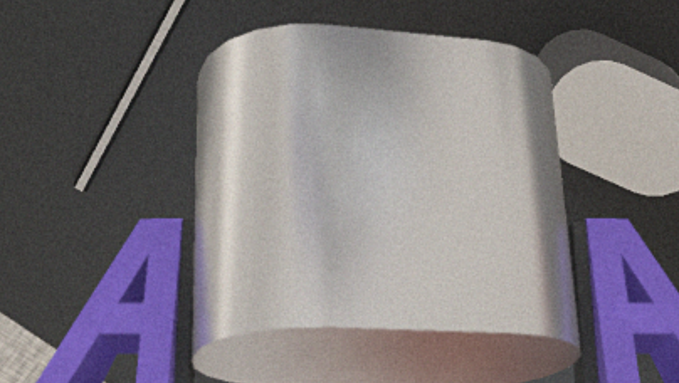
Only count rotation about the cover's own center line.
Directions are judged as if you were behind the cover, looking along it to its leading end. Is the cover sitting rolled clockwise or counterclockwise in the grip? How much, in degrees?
clockwise, 12.7 deg
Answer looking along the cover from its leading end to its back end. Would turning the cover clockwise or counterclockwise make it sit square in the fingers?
clockwise
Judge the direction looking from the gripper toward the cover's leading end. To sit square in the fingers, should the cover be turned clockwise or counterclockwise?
counterclockwise
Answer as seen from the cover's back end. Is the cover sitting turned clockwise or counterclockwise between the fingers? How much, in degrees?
clockwise, 12.7 deg
